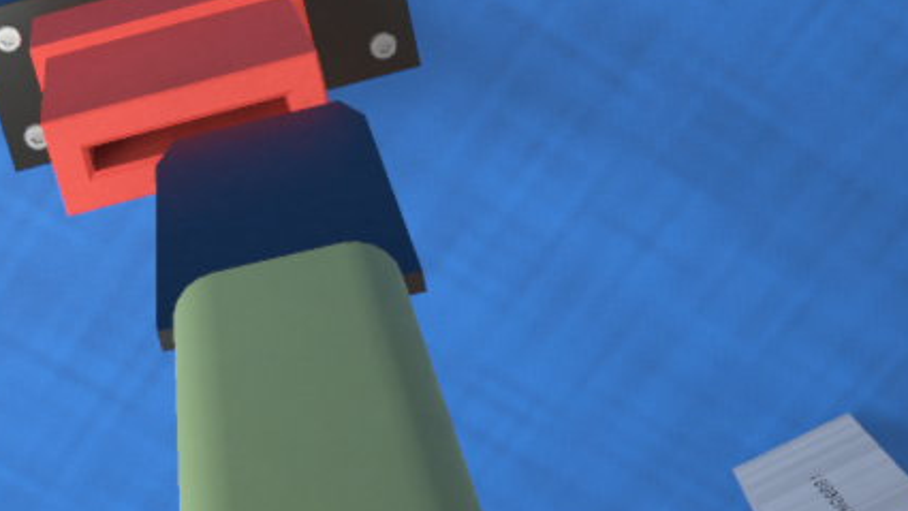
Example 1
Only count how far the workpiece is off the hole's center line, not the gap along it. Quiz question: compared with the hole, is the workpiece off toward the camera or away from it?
Toward it
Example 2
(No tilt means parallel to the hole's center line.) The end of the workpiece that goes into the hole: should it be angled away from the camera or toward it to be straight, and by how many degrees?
Away from the camera, 2°
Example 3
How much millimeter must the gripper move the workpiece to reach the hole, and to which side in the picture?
8.7 mm to the left
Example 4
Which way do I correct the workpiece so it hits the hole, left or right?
left
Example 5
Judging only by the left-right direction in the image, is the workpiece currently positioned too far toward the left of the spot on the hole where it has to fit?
No
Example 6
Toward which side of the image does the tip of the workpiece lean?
Right
